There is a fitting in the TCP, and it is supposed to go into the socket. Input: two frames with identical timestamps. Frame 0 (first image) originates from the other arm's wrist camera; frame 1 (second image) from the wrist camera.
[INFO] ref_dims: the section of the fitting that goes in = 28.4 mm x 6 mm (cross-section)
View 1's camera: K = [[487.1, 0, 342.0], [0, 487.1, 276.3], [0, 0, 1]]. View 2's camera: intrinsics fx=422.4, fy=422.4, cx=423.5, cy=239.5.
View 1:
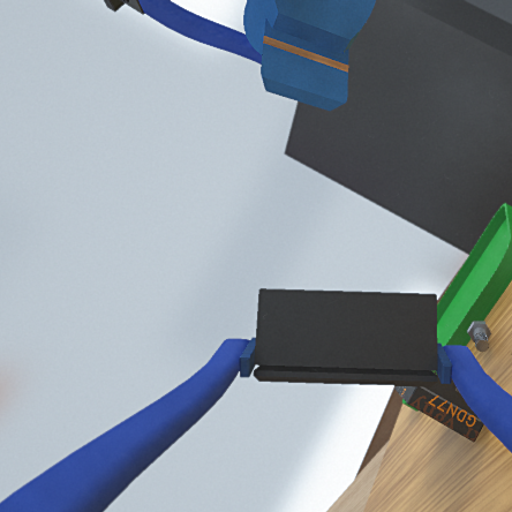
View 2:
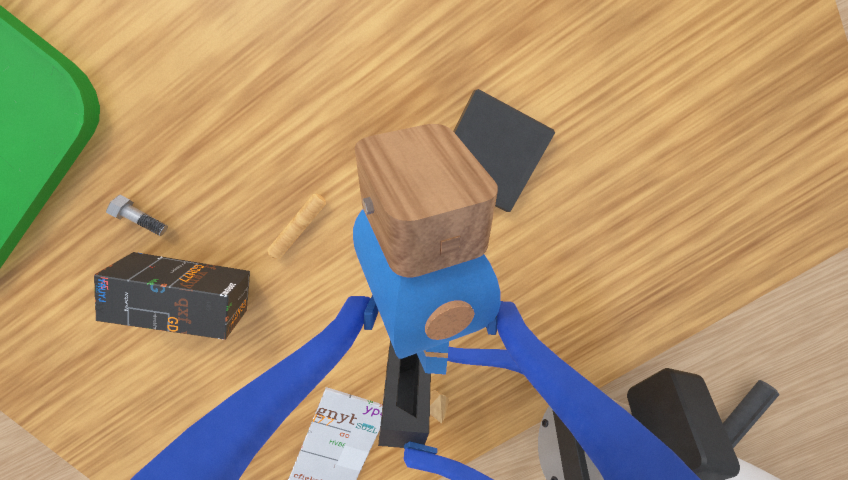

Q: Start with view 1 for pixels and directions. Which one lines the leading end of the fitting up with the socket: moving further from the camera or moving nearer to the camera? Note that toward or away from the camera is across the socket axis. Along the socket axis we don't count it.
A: nearer
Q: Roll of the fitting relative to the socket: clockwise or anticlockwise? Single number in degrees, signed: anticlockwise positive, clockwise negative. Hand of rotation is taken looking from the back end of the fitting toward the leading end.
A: 24
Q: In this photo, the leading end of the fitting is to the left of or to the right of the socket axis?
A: left
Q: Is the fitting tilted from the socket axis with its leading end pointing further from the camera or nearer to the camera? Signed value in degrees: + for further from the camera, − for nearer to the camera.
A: -7
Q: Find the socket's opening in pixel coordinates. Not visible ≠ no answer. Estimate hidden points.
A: (347, 297)
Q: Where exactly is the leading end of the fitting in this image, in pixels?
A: (301, 96)
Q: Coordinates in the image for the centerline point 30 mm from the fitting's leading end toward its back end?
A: (306, 21)
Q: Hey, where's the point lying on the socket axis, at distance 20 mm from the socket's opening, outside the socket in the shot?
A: (349, 229)
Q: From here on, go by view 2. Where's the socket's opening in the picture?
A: (408, 380)
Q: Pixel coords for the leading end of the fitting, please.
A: (421, 343)
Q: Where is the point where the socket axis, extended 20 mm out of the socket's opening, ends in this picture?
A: (413, 361)
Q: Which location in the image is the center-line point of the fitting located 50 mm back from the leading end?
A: (421, 245)
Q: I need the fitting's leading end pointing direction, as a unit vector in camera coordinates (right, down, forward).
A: [-0.01, 0.69, 0.72]
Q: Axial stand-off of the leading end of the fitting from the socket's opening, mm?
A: 63.3 mm
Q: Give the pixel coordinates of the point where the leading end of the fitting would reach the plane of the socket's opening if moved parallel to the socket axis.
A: (403, 414)
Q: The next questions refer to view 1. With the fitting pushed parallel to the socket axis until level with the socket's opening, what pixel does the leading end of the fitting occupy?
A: (291, 296)
